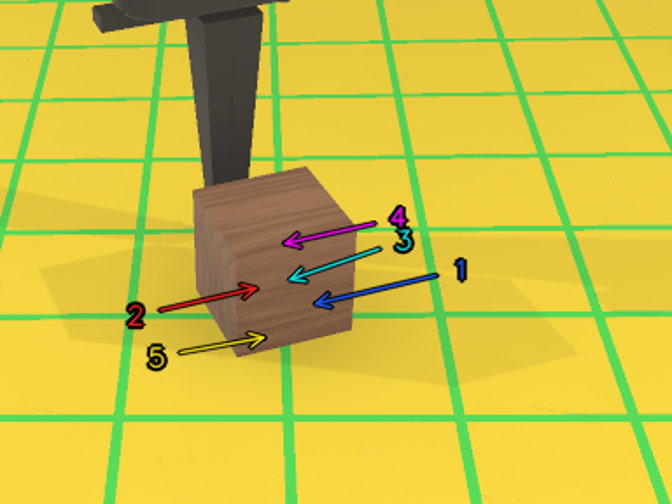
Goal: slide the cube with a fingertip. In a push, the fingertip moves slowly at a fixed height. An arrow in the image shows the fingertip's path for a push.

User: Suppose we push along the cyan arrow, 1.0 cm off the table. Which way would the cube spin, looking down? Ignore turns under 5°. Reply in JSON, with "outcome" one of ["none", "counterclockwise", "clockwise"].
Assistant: {"outcome": "none"}
